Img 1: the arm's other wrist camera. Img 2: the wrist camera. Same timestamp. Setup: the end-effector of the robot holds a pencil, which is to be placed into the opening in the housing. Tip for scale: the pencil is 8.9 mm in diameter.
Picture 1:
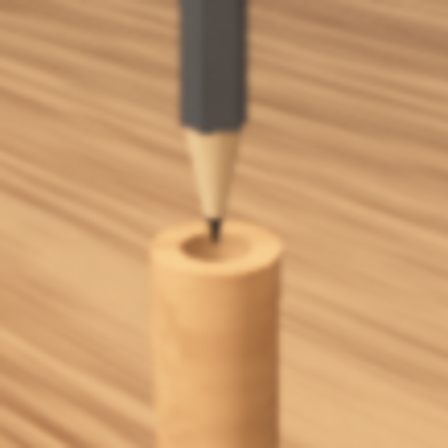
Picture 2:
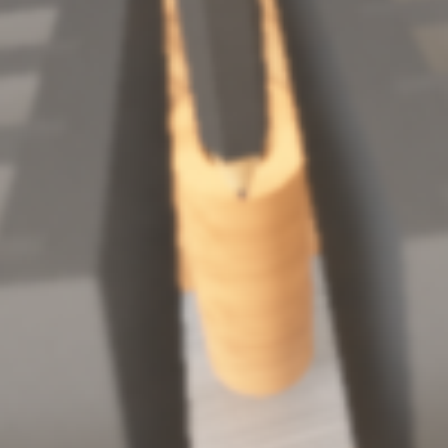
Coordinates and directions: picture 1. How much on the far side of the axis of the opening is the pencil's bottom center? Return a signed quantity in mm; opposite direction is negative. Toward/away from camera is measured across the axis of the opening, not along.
-12
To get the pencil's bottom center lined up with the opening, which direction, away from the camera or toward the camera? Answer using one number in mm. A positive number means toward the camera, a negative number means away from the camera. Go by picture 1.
-12
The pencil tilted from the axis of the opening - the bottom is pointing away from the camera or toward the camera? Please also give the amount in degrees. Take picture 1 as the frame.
0°
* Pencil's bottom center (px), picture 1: (215, 242)
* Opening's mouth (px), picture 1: (215, 247)
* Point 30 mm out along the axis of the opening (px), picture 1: (214, 42)
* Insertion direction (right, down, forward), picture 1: [0.01, 0.97, 0.24]
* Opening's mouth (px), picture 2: (237, 137)
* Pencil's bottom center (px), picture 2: (242, 197)
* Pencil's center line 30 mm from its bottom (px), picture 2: (227, 71)
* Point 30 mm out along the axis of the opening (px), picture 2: (222, 11)
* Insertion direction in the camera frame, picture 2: [0.09, 0.61, 0.79]
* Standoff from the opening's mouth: 6 mm
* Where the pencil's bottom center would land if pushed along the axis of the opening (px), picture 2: (245, 218)
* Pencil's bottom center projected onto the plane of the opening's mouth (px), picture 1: (215, 284)
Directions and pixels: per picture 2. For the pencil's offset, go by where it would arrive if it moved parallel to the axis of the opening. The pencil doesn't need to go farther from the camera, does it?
Yes, it does.
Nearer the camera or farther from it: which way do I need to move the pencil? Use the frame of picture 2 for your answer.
Farther from it.
